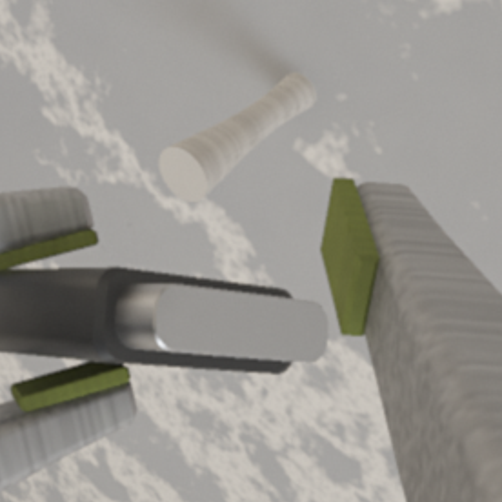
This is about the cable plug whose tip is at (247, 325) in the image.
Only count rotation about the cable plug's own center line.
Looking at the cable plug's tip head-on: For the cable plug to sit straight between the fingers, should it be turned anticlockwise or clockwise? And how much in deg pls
22 degrees anticlockwise
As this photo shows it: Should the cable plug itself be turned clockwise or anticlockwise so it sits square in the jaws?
Anticlockwise
